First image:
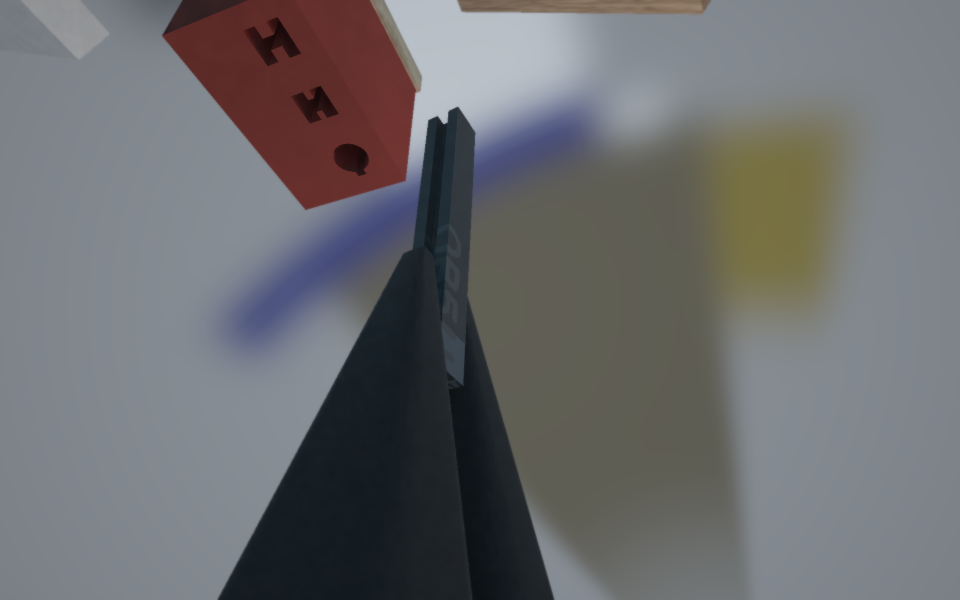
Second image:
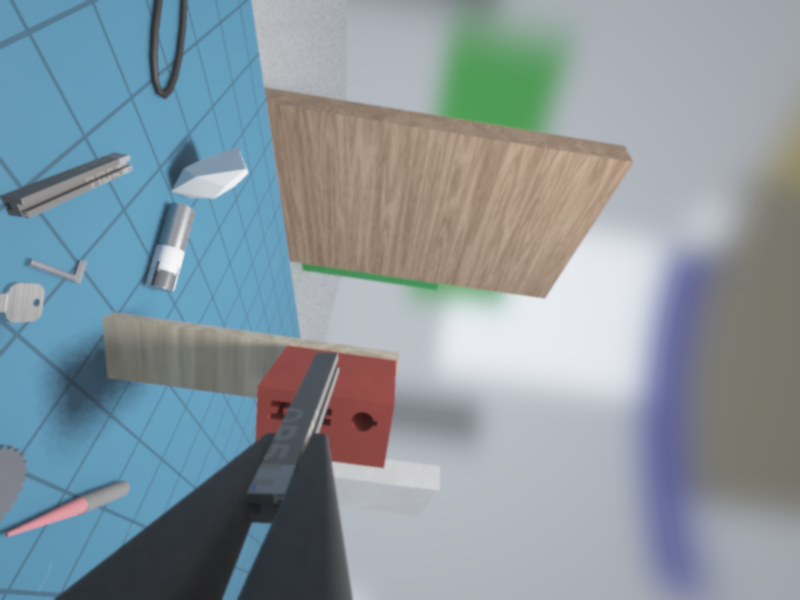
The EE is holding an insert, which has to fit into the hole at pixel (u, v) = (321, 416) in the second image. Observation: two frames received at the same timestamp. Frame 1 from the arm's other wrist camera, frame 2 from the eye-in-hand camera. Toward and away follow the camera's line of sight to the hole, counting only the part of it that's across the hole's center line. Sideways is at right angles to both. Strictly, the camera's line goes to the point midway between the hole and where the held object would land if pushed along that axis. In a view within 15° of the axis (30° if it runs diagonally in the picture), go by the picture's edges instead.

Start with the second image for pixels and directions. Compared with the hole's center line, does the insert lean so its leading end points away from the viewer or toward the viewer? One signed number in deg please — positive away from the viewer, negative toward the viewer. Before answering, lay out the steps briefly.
If it were straight, the insert would be seen about 28° from end-on
It's seen about 29° from end-on
Its rear end leans 29 - 28 = 1° away from the viewer, so its leading end points toward the viewer
Final answer: -1

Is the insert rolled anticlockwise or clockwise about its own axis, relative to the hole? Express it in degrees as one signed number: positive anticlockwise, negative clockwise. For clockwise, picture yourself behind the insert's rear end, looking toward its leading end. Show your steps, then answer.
Across its leading end, its midline runs from (317, 362) to (338, 362)
Matched to the hole, that would run from (317, 360) to (338, 363)
So it's rolled about 8° anticlockwise
Final answer: 8

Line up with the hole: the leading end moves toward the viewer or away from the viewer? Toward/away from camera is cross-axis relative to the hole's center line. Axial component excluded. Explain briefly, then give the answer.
The second image: leading end at (327, 362), hole at (321, 416)
The first image: leading end at (451, 126), hole at (315, 105)
Let g be the gap along the axis, d the offset away from the second image's camera, and s the offset to the right in the second image
s ≈ -6.2 mm
In the second image it looks -21.6 mm out along the axis: 0.57 g + 0.82 d + 0.02 s = -21.6
In the first image it looks 34.3 mm across the axis (right is positive): -0.86 d + 0.52 s = 34.3
Solving: g = 25.1 mm, d = -43.6 mm
Final answer: Away
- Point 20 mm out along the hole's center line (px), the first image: (303, 147)
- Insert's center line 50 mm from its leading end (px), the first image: (439, 272)
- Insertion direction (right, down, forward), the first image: [0.00, -0.80, 0.60]
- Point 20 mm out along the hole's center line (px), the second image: (312, 440)
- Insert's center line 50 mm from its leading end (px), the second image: (297, 437)
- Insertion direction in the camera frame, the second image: [0.01, -0.30, 0.95]
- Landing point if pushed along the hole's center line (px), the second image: (337, 339)
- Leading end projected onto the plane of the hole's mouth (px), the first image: (454, 70)

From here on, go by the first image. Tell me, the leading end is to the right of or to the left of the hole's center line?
Right

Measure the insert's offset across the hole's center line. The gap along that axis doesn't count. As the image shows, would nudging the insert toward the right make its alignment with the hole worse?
Yes
